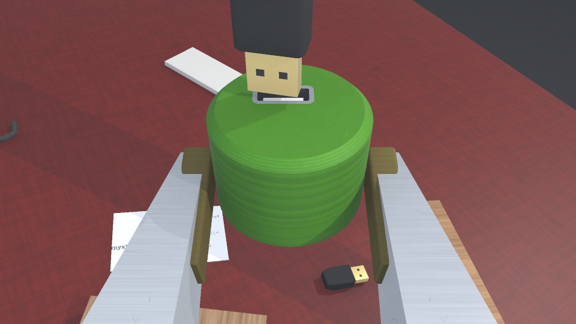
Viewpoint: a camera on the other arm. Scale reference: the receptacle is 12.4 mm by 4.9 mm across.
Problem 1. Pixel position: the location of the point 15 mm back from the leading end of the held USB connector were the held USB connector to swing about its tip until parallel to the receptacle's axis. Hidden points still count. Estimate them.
[273, 31]
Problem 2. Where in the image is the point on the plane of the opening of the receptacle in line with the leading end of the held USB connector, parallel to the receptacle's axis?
[274, 96]
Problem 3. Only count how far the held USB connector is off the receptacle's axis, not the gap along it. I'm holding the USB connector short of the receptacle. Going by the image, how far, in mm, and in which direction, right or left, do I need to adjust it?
2 mm, right
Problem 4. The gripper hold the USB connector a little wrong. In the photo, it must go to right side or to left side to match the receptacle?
Right side
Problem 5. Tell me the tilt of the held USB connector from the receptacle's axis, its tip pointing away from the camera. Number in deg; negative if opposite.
0
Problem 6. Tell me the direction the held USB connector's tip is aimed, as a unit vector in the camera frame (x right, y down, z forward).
[0.00, 0.71, 0.70]
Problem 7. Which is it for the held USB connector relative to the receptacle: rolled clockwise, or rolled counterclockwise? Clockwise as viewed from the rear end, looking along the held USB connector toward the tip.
clockwise
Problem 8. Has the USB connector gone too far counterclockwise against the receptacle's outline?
No
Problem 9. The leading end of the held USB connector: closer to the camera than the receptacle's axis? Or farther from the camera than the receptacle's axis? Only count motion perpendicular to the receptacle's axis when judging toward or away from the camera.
closer
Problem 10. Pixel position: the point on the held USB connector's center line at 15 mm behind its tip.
[273, 31]
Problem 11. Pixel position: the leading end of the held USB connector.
[274, 89]
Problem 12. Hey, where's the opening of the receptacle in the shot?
[283, 94]
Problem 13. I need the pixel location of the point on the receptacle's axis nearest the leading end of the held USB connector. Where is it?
[283, 87]
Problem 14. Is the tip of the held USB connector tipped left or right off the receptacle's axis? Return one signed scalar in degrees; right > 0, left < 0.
0
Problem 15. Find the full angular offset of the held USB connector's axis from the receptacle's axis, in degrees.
0
